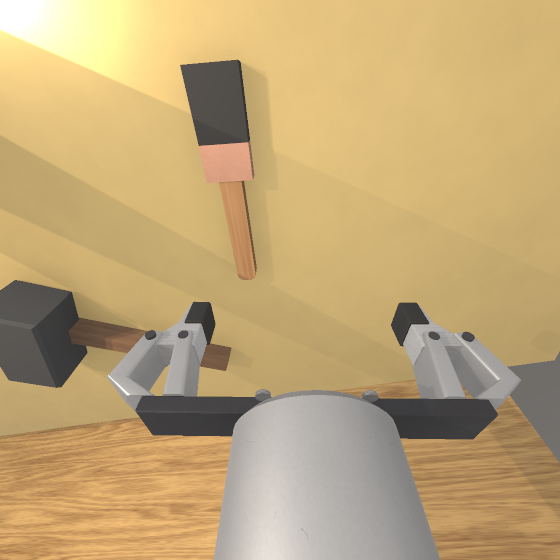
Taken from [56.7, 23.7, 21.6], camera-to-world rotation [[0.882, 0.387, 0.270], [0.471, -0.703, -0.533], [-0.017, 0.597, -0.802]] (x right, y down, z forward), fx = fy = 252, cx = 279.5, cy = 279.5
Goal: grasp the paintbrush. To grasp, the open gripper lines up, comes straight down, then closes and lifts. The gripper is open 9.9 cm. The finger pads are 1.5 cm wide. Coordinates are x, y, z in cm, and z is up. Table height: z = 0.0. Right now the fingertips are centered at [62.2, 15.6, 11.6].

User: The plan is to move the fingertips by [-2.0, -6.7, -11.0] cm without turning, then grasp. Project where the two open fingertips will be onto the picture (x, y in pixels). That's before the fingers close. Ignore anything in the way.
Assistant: [197, 272] and [294, 272]

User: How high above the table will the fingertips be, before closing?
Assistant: 0.6 cm

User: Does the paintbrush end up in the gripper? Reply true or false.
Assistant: true

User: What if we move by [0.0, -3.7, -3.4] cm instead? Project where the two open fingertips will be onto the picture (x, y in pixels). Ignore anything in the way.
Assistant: [207, 312] and [341, 313]

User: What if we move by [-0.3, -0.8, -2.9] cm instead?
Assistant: [215, 288] and [366, 288]

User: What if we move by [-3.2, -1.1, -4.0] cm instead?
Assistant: [177, 264] and [325, 264]

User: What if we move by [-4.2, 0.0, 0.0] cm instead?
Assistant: [134, 284] and [330, 284]

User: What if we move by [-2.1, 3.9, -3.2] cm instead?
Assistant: [214, 214] and [395, 213]

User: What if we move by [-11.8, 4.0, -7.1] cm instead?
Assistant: [68, 109] and [241, 107]

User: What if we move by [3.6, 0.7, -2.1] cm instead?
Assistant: [277, 303] and [432, 303]

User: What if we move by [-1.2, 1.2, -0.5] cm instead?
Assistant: [201, 285] and [389, 285]
